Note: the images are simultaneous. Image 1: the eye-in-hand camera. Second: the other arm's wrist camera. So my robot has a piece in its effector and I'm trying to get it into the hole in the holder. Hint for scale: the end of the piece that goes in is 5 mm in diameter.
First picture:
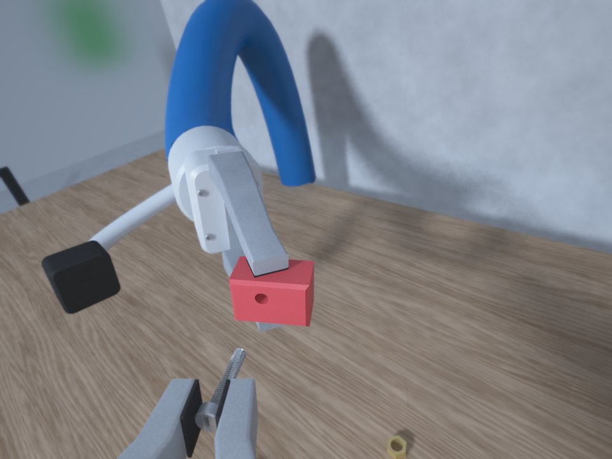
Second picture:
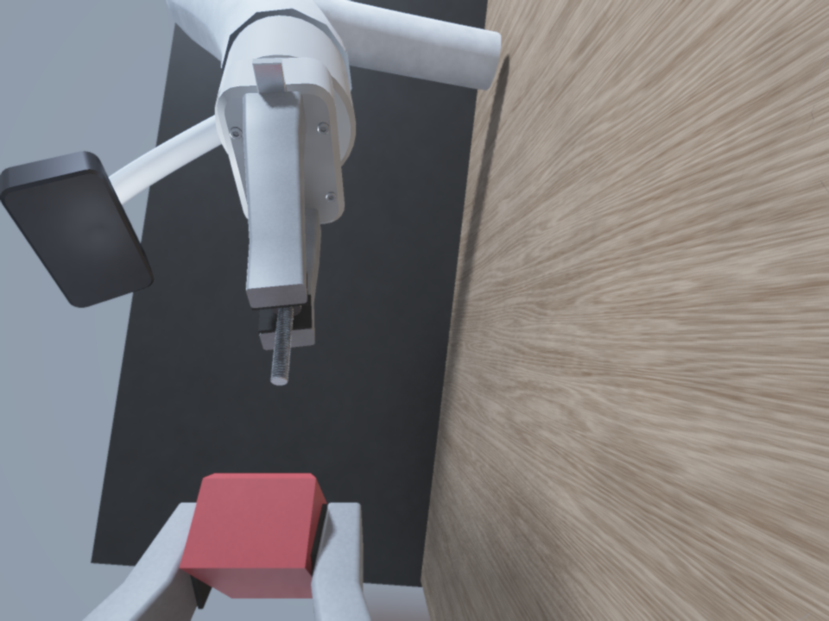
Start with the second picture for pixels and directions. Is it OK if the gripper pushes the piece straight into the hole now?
No. Tilt the piece's back end 4.9° right and 2.1° away from the camera, pivoting on its tip. Move the piece 0.7 mm away from the camera. Then guide it straight in.
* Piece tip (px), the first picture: [240, 352]
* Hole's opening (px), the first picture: [261, 298]
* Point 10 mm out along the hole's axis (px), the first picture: [256, 314]
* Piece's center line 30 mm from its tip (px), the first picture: [208, 422]
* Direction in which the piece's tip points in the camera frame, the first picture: [0.19, -0.44, 0.88]
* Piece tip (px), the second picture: [279, 381]
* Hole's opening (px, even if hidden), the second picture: [259, 492]
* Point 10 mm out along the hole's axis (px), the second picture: [267, 454]
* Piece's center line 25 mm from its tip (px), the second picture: [285, 311]
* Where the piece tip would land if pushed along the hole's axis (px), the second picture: [257, 491]
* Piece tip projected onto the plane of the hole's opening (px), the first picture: [259, 298]
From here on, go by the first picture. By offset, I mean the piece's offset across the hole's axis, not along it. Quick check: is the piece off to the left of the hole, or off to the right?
It's off to the left.
